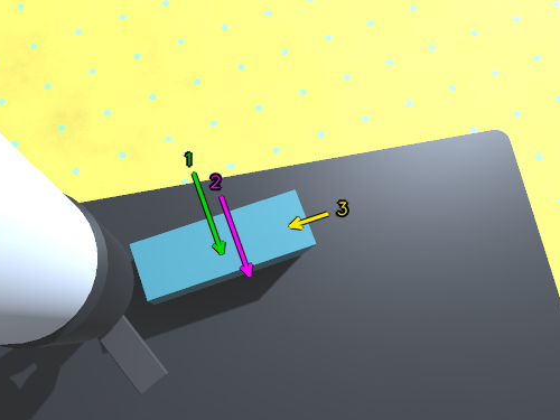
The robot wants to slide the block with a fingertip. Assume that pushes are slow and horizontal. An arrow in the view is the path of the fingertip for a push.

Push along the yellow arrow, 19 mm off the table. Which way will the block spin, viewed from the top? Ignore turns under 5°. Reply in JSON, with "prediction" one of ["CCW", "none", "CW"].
{"prediction": "none"}
